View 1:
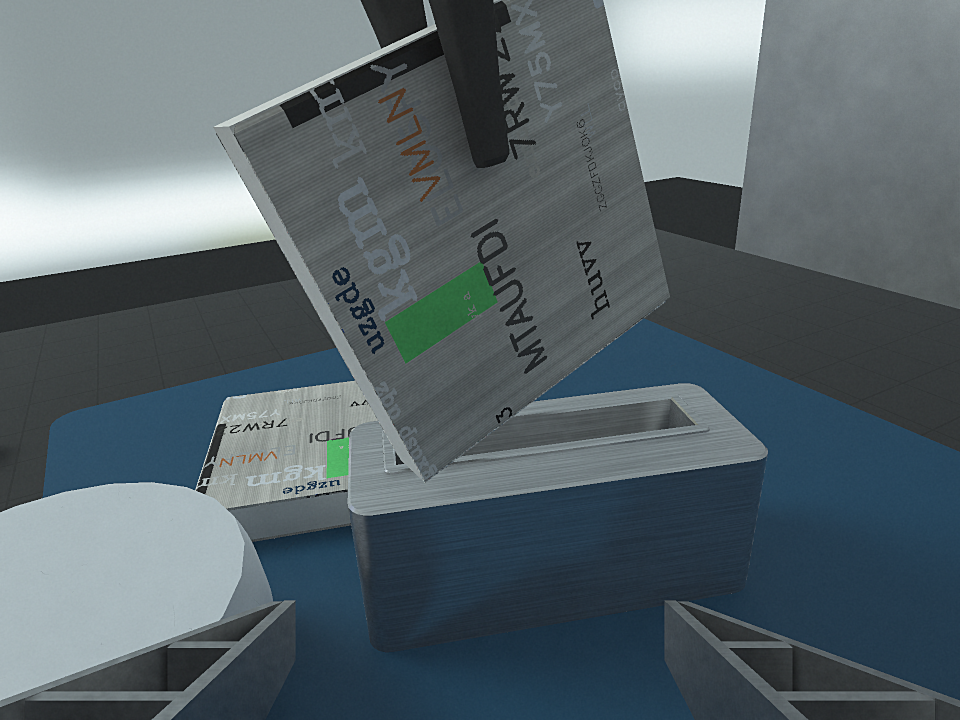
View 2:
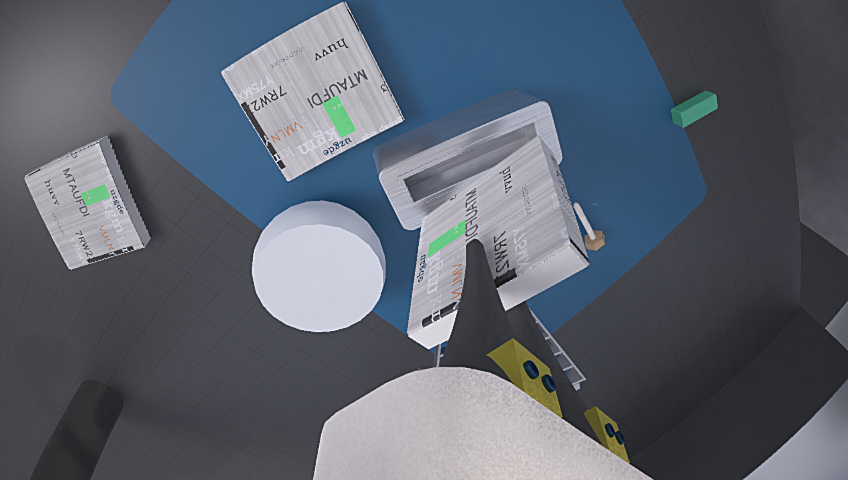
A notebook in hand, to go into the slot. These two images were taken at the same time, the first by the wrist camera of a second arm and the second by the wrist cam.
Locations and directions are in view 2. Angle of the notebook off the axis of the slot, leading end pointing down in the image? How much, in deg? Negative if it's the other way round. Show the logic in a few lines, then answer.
Leading end at [485, 186]
50 mm back along its center line: [488, 245]
If it were straight, that would be at [519, 228]
The difference has a component of 17.8 px down in the image
At about 1.88 px/mm, that's 17.8 / 1.88 = 9.5 mm
Its back end leans asin(9.5 / 50) = 11° that way, so its leading end points up in the image
Final answer: -11
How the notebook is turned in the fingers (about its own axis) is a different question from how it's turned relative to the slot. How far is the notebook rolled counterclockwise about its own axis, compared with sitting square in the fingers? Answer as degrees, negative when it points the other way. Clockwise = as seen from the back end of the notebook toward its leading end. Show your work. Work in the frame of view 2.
Across its leading end, its midline runs from [432, 224] to [545, 144]
Square in the fingers, that would run from [432, 224] to [545, 144]
So it's rolled about 0°
Final answer: 0
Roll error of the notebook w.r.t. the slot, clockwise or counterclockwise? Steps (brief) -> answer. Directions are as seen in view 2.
Across its leading end, its midline runs from [432, 224] to [545, 144]
Matched to the slot, that would run from [416, 204] to [557, 168]
So it's rolled about 23° counterclockwise
Final answer: Counterclockwise
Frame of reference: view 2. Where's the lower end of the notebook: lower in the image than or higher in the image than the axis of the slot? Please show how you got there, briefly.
Leading end at [485, 186], slot at [474, 162]
Gap along the axis ≈ 20.6 mm
Pushed straight in, it lands at [474, 173]
Its miss has a component of 11.5 px down in the image
Scale that way ≈ 1.55 px/mm
Offset = 11.5 / 1.55 = 7.4 mm
Final answer: Lower
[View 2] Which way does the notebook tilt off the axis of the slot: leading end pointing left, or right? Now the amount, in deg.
15° right
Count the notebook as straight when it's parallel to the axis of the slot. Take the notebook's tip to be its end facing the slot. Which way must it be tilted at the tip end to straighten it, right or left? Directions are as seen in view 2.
left
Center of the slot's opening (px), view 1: [543, 428]
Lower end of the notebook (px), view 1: [541, 376]
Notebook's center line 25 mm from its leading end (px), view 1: [511, 297]
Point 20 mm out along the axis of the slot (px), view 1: [543, 366]
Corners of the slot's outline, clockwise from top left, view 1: [392, 432], [670, 397], [696, 424], [395, 463]
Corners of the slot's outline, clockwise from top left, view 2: [403, 179], [533, 122], [540, 146], [414, 202]
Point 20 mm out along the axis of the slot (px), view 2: [485, 174]
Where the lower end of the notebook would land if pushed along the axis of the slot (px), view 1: [541, 442]
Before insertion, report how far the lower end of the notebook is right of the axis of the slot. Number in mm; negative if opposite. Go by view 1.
-0.5
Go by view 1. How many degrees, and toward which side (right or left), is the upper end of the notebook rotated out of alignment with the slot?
17° to the left
